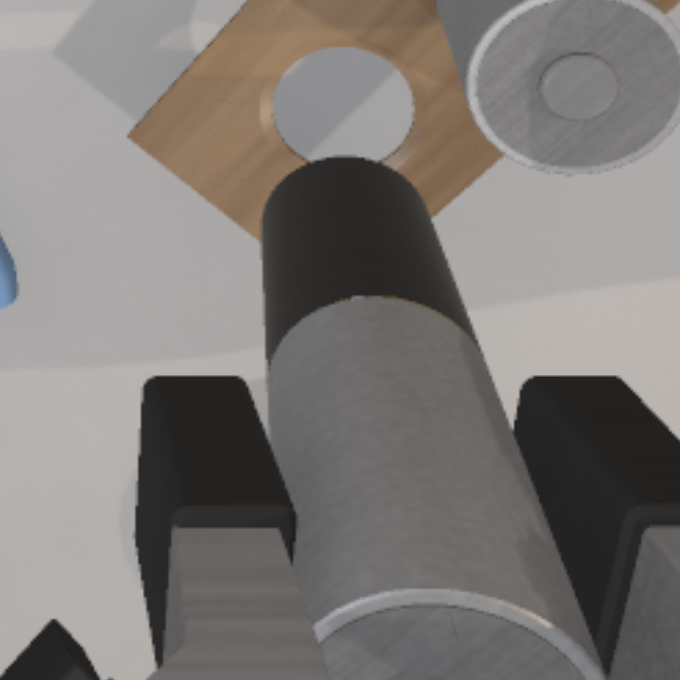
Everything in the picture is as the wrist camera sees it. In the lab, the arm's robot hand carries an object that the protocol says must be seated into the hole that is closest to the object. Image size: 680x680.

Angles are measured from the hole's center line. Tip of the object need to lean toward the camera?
Yes
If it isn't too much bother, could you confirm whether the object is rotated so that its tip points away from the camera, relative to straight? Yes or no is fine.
Yes
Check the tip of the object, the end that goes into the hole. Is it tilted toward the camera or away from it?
Away from it
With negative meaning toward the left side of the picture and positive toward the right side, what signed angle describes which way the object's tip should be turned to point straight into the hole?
+4.5°
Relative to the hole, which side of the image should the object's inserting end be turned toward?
Right
